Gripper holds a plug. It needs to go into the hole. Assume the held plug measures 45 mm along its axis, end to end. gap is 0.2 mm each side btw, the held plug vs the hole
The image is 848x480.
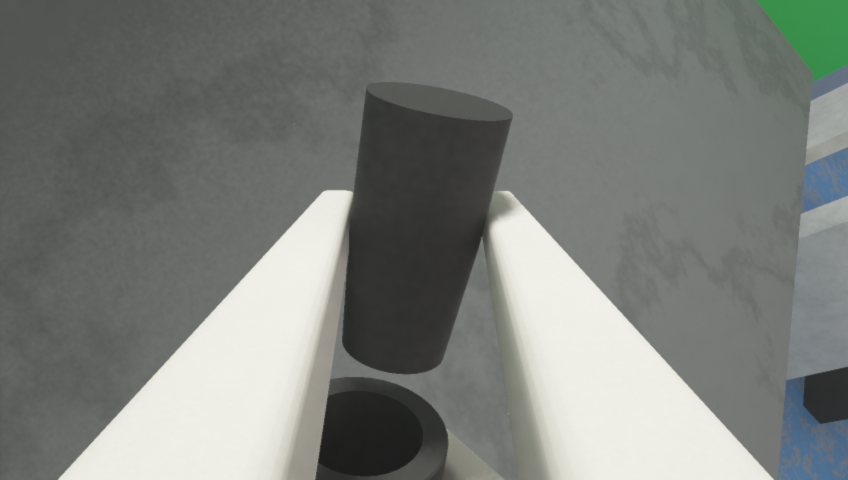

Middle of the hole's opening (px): (361,430)
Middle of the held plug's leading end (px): (393,345)
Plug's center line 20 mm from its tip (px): (412,245)
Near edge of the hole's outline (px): (355,475)
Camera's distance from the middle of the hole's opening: 14.3 cm
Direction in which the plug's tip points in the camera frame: [-0.18, 0.92, 0.36]

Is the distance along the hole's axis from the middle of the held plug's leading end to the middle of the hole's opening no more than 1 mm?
No
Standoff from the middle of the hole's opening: 16.0 mm
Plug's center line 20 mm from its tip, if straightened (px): (405,249)
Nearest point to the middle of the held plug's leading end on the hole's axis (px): (369,360)
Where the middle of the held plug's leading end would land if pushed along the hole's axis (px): (384,414)

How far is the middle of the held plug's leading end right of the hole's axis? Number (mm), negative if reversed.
3.9

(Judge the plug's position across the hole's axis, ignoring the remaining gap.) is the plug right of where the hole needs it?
yes

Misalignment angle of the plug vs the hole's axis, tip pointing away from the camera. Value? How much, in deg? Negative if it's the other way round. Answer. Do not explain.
-6

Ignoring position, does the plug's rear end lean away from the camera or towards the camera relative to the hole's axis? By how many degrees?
6° away

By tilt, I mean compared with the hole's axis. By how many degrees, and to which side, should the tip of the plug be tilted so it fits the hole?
3° to the right

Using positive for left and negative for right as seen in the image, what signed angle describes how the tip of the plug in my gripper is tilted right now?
3°

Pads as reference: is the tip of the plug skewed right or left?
Left

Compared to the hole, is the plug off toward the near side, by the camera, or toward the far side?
Toward the far side, 5.2 mm.

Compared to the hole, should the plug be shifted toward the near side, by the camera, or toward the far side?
Toward the near side, 5.2 mm.
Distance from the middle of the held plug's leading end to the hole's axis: 6.5 mm
